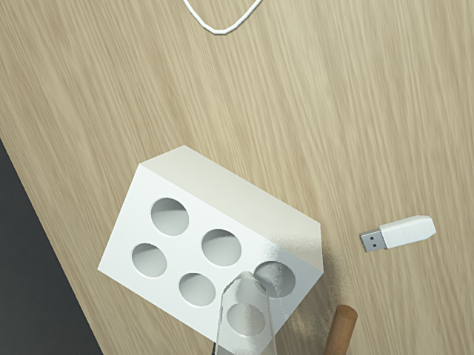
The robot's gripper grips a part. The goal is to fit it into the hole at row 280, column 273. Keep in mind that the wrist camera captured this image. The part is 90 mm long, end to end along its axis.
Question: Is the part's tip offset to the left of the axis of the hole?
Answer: Yes
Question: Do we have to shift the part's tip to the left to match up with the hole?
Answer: No
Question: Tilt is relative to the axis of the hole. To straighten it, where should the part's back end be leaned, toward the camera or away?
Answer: It should be leaned away from the camera.
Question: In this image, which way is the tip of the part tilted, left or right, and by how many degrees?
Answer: Left, 12 degrees
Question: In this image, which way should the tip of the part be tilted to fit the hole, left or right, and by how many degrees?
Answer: Right, 12 degrees
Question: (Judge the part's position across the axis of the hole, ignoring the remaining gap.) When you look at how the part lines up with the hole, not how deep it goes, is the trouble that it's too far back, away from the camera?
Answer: No
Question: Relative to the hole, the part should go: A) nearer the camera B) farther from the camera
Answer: B
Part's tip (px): (244,275)
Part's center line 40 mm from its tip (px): (245,338)
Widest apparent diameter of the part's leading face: 10 px
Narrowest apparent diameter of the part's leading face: 9 px
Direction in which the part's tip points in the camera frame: [0.00, -0.22, 0.97]
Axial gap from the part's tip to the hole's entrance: 7.3 mm
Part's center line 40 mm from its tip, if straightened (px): (221,341)
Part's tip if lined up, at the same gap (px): (272,289)
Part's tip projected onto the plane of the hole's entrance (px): (247,267)
